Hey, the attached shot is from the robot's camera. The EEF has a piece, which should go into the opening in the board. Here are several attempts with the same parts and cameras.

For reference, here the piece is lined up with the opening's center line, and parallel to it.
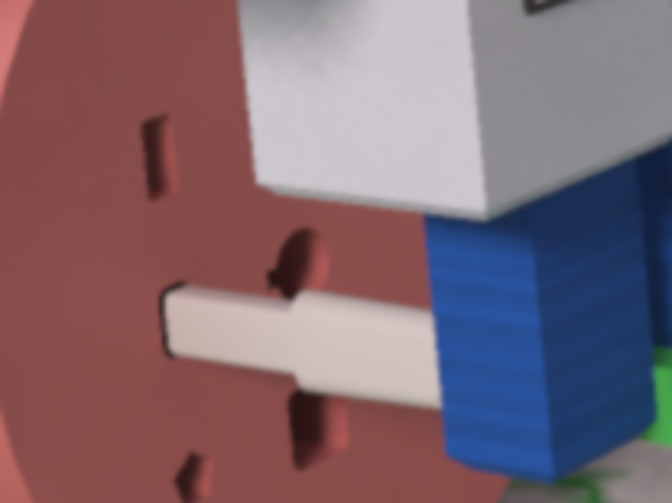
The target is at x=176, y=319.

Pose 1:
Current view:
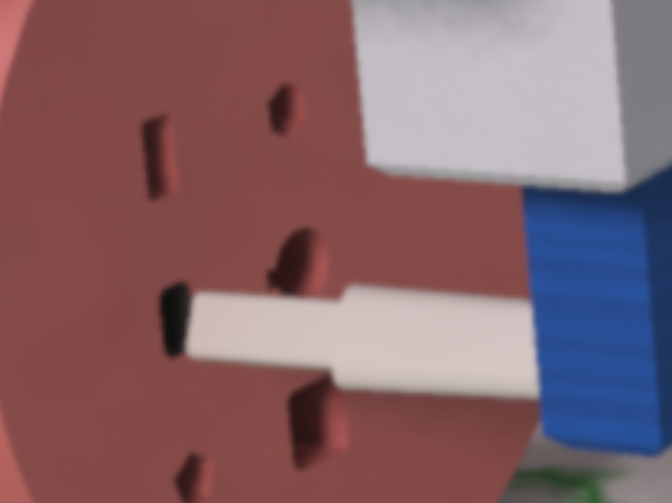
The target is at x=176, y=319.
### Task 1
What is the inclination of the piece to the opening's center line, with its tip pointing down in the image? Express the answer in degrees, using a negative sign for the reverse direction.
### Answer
4
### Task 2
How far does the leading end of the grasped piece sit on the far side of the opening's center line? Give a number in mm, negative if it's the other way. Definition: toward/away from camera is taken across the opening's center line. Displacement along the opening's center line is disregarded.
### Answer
-2.8
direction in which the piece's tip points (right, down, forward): [-0.90, 0.00, 0.44]

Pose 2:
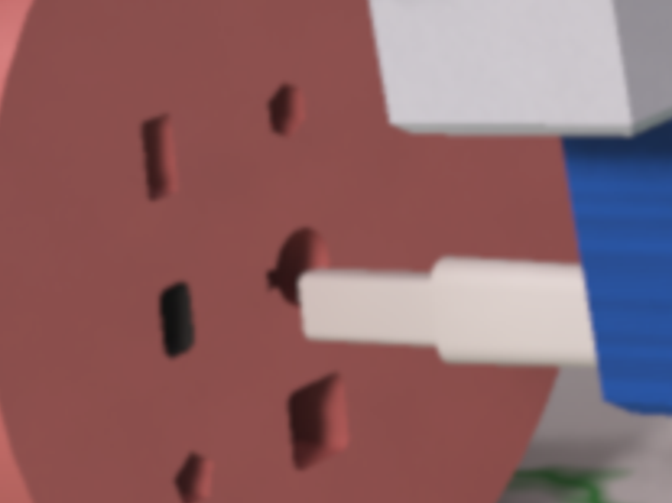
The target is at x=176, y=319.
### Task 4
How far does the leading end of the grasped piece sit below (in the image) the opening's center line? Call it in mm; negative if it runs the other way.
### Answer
-2.9
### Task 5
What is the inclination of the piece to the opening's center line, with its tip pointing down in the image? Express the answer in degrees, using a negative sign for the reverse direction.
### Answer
4
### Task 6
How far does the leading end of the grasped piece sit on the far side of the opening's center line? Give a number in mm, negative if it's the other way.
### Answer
-1.2
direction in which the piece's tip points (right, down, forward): [-0.81, 0.04, 0.59]

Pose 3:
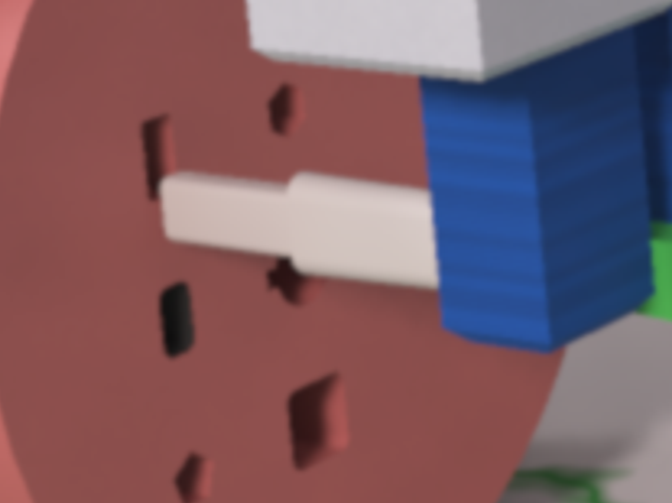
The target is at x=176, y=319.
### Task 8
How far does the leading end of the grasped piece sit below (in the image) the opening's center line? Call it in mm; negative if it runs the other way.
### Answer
-9.1
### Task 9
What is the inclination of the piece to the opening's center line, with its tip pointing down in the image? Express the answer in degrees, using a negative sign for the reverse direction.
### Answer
0
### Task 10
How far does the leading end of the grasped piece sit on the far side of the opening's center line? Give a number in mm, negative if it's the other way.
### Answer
-2.8
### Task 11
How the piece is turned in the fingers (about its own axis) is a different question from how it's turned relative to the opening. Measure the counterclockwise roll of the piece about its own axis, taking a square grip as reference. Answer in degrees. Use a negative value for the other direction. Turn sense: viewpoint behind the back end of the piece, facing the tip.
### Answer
0
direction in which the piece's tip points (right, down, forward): [-0.81, -0.04, 0.58]

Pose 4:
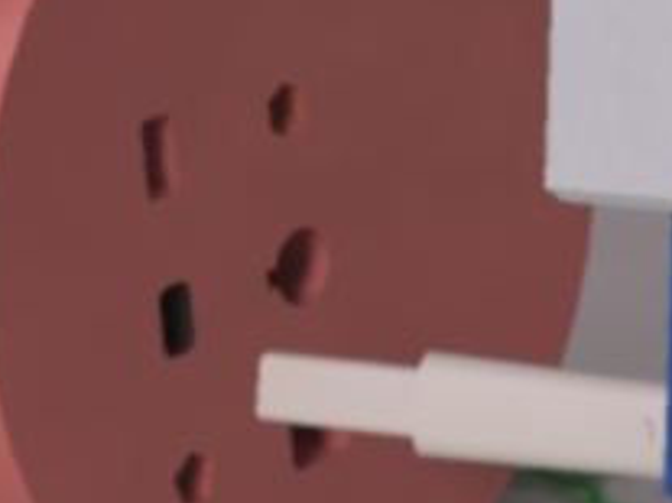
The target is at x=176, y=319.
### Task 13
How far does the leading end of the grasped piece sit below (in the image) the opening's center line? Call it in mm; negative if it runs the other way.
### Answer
4.0
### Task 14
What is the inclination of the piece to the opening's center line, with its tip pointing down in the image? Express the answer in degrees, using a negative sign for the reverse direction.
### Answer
2
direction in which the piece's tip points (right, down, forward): [-0.93, -0.05, 0.35]

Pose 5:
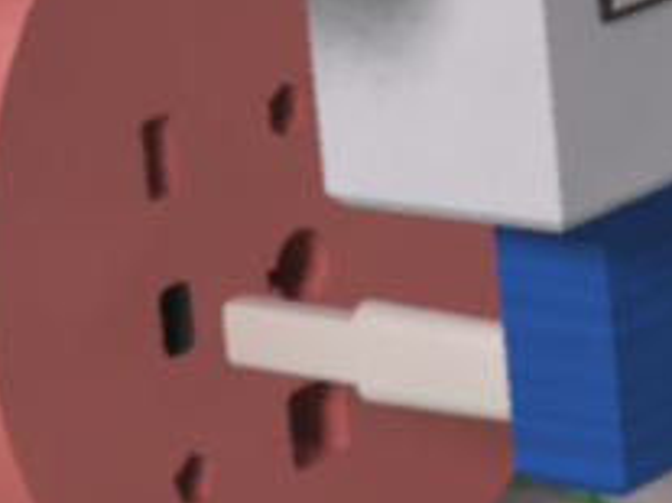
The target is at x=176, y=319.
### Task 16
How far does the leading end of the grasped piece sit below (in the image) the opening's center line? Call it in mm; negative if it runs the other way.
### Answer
0.0
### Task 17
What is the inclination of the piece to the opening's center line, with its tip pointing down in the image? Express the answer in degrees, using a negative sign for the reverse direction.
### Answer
0
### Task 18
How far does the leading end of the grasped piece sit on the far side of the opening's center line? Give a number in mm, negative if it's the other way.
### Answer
0.0
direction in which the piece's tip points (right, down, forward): [-0.81, -0.05, 0.58]

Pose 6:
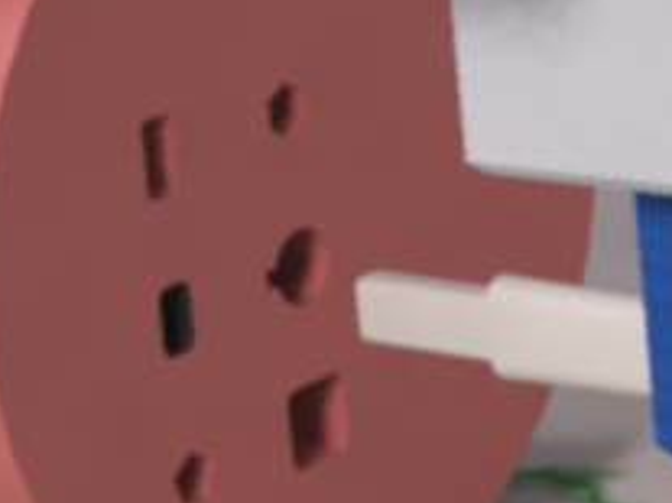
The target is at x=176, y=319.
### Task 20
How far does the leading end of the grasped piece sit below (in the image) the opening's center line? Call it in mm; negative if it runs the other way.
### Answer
-3.4
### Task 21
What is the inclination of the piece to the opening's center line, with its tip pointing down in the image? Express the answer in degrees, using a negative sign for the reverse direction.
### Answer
0
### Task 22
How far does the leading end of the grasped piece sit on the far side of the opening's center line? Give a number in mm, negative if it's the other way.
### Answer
1.6
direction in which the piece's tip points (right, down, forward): [-0.79, -0.04, 0.61]

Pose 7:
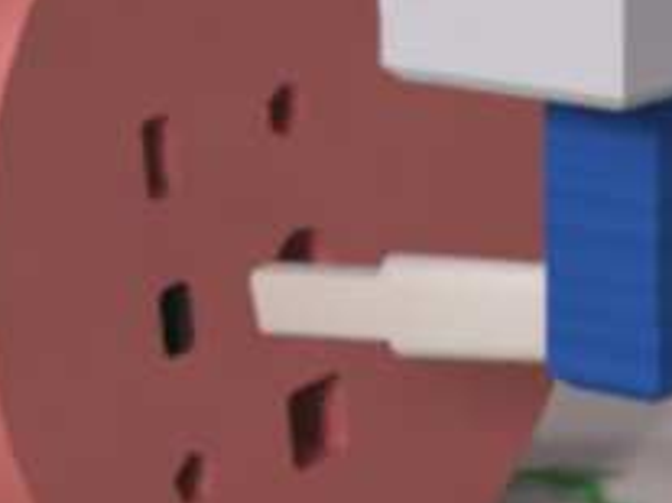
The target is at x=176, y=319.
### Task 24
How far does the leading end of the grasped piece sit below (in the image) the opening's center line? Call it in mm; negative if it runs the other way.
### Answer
-2.8
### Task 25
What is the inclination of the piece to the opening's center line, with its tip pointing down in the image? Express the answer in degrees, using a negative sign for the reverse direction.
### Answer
4
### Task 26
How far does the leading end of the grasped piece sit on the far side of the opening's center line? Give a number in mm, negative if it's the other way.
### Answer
-1.3
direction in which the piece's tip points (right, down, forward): [-0.81, 0.03, 0.59]
